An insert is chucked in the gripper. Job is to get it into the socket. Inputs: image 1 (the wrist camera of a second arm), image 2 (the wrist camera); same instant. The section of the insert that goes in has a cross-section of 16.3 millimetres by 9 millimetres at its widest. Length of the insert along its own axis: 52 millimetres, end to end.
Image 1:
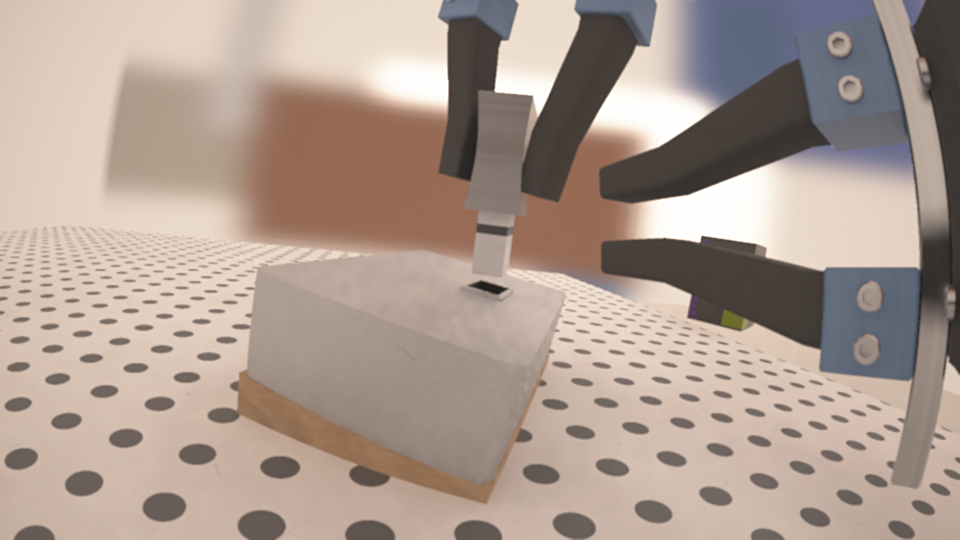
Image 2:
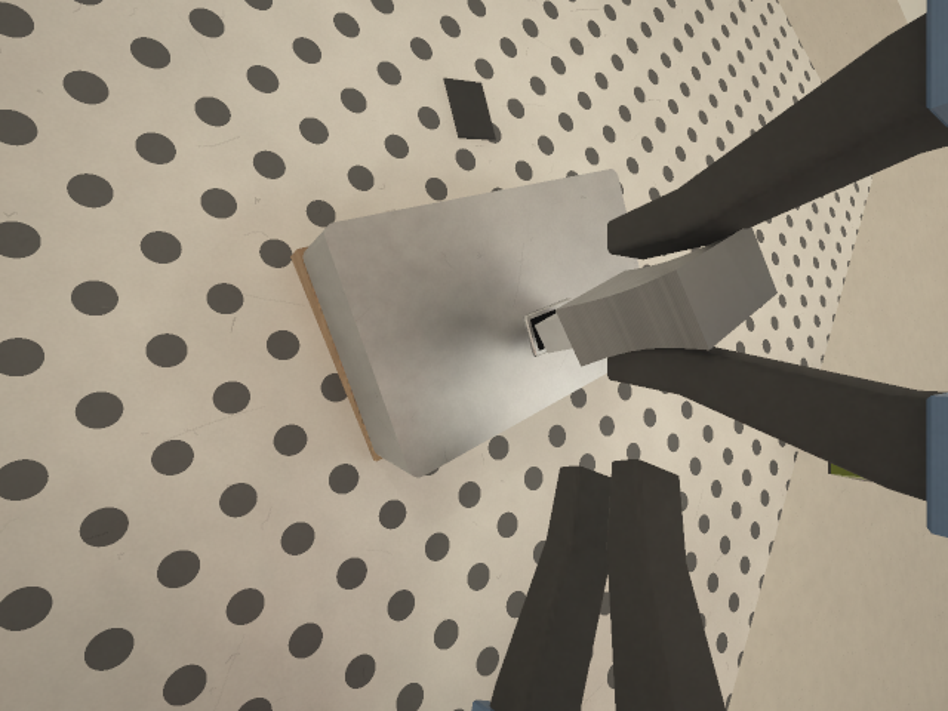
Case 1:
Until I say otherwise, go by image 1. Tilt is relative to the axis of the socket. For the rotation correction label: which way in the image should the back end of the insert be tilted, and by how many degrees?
Right, 8°

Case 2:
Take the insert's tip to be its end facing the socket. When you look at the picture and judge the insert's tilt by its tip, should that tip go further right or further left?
The tip should go further left.

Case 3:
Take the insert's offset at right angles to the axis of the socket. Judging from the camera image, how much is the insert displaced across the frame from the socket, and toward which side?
0.8 mm toward the left

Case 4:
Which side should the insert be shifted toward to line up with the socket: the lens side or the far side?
the far side

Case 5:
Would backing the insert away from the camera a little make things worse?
No

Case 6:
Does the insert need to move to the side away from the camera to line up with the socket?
Yes
